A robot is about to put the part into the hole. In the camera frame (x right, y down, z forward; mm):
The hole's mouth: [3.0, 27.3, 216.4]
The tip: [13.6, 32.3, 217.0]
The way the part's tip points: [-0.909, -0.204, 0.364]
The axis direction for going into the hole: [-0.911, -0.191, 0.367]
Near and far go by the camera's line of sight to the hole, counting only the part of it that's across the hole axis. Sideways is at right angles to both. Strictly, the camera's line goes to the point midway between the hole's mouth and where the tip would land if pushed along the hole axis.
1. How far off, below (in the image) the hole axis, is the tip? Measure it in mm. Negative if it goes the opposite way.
2
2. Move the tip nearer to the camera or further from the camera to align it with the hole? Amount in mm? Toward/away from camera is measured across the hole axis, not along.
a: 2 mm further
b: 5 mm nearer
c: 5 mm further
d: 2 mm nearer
b
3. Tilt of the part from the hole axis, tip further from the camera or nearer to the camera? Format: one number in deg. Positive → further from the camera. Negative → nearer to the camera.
0
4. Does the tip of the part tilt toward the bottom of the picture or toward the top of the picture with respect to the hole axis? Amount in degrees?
up, 1 degree
